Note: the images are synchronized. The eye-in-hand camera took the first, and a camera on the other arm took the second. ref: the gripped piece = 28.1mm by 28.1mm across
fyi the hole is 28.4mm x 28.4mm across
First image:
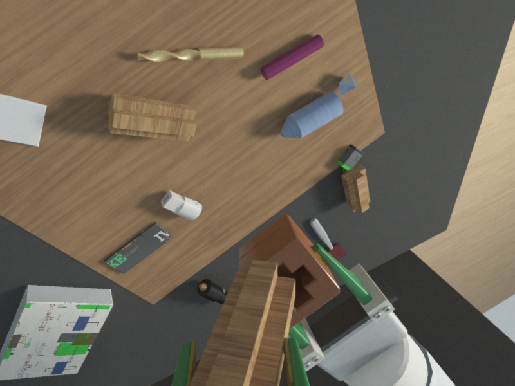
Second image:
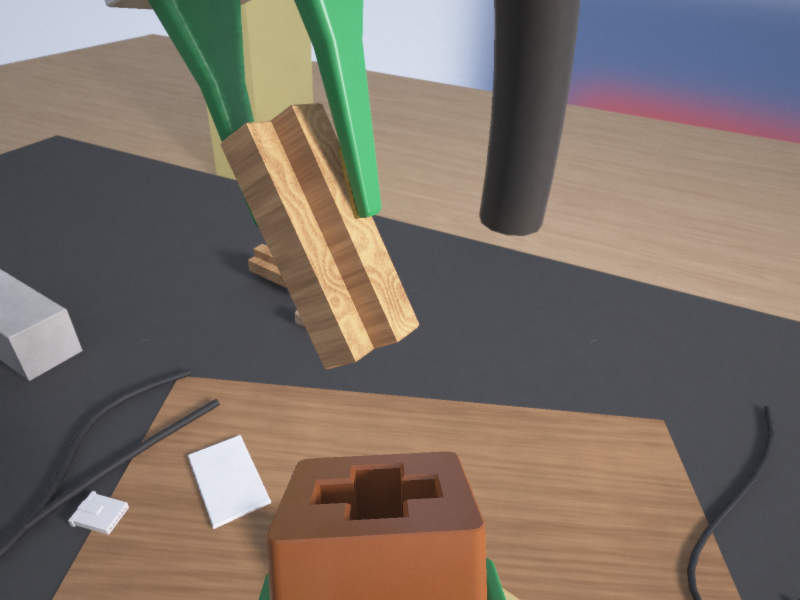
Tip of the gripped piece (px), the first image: (266, 283)
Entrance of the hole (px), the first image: (289, 287)
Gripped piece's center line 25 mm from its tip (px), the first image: (254, 324)
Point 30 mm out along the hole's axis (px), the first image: (298, 317)
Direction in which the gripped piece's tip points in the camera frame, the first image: [0.22, -0.46, 0.86]
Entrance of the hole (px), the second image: (377, 488)
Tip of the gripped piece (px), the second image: (371, 345)
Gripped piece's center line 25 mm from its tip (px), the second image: (334, 263)
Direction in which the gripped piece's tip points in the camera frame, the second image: [0.40, 0.91, 0.11]
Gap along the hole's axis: 30.4 mm
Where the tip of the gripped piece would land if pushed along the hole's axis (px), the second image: (375, 450)
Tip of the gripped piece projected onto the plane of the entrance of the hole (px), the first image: (262, 257)
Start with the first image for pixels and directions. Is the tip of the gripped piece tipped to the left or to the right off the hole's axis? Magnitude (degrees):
18° right
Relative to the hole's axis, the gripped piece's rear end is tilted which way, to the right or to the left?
Left
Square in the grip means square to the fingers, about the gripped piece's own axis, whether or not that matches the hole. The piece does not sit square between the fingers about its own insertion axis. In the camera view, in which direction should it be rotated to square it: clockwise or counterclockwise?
Clockwise
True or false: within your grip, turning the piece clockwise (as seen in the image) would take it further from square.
False
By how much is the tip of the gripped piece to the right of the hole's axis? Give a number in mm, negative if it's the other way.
-11.8
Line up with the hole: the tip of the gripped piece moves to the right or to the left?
Right
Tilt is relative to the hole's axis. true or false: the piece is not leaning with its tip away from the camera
true
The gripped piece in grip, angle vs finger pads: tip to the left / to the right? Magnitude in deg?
16° right
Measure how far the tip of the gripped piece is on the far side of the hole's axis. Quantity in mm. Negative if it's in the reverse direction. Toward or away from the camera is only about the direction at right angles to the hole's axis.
-22.1
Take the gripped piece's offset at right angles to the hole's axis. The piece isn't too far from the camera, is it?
No, it isn't.
